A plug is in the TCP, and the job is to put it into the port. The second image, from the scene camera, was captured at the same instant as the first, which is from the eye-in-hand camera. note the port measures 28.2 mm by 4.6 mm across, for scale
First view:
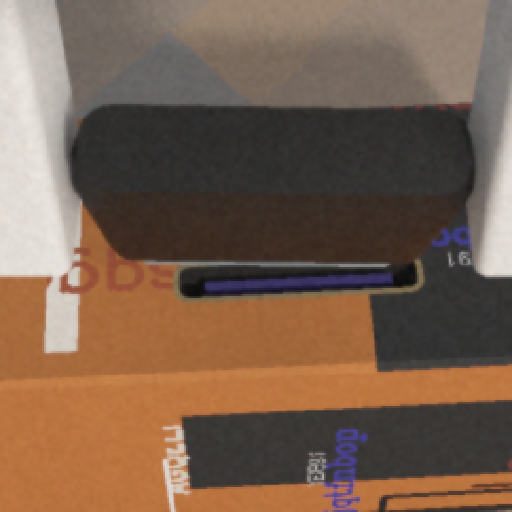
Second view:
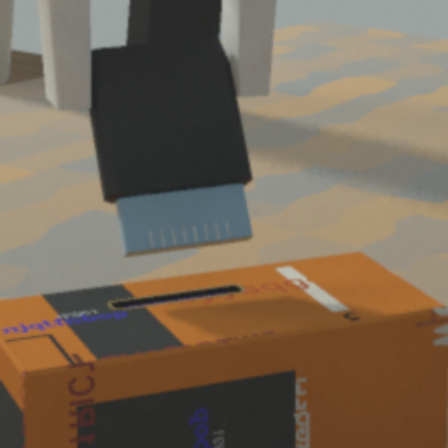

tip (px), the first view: (266, 247)
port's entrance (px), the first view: (298, 277)
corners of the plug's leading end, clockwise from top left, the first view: (141, 227), (391, 230), (391, 267), (140, 264)
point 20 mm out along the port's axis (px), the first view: (301, 157)
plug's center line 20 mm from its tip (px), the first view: (269, 213)
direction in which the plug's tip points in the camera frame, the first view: [-0.03, 0.02, 1.00]
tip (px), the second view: (189, 247)
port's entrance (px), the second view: (177, 297)
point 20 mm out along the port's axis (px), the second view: (176, 204)
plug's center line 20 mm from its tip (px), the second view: (173, 156)
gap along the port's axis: 9 mm
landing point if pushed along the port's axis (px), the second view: (189, 290)
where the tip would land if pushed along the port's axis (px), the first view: (267, 300)
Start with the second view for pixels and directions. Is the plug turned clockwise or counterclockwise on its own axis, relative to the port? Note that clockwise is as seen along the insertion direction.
clockwise
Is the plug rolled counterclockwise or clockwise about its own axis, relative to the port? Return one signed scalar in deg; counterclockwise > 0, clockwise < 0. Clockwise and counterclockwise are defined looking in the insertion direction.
-3
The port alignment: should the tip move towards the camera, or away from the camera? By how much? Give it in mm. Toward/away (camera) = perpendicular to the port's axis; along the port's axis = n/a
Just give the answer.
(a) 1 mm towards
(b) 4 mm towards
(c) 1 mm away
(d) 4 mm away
b
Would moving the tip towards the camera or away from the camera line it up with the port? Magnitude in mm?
towards, 4 mm
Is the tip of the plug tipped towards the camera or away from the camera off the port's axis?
towards
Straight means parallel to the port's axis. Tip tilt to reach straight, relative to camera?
29° away from the camera.
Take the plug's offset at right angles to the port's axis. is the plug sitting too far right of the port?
yes
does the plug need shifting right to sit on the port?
no
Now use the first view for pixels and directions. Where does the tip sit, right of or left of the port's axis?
left
